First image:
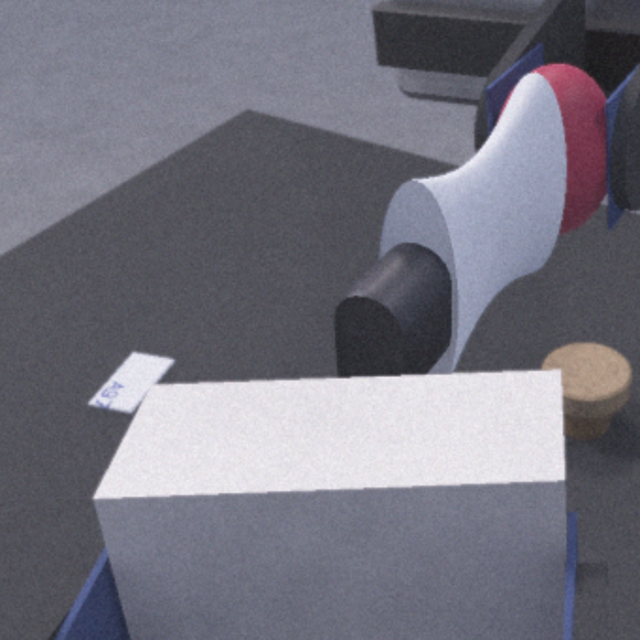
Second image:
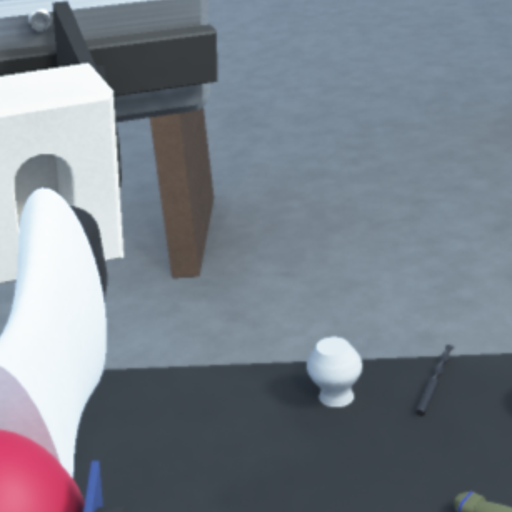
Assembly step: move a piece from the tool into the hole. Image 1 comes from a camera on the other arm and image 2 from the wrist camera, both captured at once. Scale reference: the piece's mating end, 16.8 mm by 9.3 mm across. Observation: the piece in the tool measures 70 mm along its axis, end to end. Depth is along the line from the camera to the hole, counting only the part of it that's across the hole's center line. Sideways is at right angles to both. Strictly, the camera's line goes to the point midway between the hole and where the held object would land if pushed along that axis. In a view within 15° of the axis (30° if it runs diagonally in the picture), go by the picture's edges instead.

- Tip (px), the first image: [369, 355]
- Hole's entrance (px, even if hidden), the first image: [327, 526]
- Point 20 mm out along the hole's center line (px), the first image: [355, 403]
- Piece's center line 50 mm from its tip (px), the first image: [531, 177]
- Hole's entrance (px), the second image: [45, 202]
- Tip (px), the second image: [73, 252]
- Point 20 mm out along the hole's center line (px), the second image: [75, 256]
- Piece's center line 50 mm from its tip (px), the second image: [16, 491]
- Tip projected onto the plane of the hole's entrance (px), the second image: [36, 185]
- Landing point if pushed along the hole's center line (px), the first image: [336, 498]
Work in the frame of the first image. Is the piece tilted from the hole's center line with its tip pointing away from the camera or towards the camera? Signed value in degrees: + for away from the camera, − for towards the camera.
7
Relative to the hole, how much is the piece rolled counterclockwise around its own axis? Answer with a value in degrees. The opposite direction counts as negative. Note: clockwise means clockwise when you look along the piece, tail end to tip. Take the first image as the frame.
5
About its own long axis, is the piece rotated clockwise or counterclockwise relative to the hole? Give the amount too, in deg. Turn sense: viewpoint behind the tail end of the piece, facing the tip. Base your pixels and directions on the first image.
Counterclockwise, 5°
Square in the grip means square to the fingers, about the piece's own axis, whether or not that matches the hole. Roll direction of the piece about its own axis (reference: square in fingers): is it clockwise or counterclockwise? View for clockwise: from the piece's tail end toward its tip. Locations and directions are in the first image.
Counterclockwise
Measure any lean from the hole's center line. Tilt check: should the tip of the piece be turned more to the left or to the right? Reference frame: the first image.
right
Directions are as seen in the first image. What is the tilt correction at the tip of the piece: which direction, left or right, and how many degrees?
Right, 21°
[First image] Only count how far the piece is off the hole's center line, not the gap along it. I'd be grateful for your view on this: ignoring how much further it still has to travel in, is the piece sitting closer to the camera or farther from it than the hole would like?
closer
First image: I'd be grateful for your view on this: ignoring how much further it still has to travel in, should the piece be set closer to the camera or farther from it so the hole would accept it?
farther
